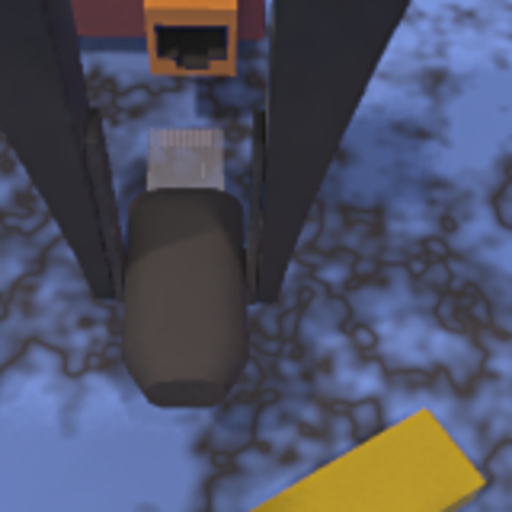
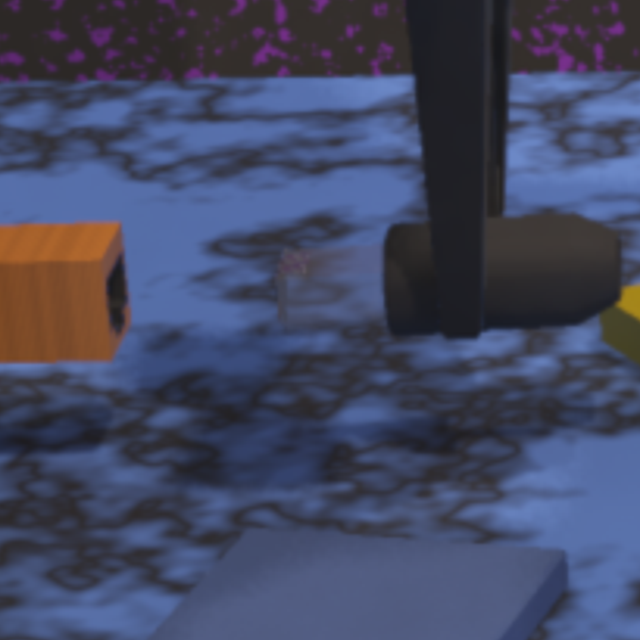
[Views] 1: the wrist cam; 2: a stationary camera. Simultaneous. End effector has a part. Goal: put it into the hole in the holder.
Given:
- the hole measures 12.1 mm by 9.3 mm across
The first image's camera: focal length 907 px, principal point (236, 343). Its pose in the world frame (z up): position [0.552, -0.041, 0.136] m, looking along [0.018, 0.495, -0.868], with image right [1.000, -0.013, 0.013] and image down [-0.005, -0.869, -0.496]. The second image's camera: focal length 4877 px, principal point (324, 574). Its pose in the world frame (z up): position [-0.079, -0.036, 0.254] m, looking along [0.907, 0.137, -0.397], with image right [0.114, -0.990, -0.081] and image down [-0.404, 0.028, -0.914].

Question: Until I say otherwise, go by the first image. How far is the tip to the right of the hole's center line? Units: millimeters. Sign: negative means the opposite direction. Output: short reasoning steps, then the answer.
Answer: Tip at (186, 142), hole at (191, 42)
Gap along the axis ≈ 23.2 mm
Pushed straight in, it lands at (191, 43)
Its miss has a component of 0.4 px to the right
Scale that way ≈ 5.71 px/mm
Offset = 0.4 / 5.71 = 0.1 mm
Answer: 0.1
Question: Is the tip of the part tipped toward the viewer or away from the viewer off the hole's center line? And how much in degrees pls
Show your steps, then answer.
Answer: If it were straight, the part would be seen about 48° from end-on
It's seen about 46° from end-on
Its rear end leans 48 - 46 = 2° toward the viewer, so its tip points away from the viewer
Answer: away, 2°
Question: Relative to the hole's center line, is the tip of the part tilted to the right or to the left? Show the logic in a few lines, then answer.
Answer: Tip at (186, 142)
30 mm back along its center line: (185, 294)
If it were straight, that would be at (177, 296)
The difference has a component of 7.8 px to the right
At about 6.85 px/mm, that's 7.8 / 6.85 = 1.1 mm
Its rear end leans asin(1.1 / 30) = 2° that way, so its tip points to the left
Answer: left
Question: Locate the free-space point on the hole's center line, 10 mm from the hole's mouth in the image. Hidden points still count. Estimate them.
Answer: (189, 83)
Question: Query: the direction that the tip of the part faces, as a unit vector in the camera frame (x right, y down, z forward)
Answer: [-0.03, -0.86, 0.51]
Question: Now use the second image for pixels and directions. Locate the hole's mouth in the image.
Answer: (116, 291)
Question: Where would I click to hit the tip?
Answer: (281, 287)
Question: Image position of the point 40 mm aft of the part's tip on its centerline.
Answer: (570, 269)
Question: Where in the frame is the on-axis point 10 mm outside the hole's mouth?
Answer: (187, 289)
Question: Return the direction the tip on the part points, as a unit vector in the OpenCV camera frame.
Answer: [-0.99, 0.05, 0.13]
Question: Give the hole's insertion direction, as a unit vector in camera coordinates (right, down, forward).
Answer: [-0.99, 0.02, 0.16]
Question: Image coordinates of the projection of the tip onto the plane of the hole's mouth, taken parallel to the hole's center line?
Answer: (116, 291)
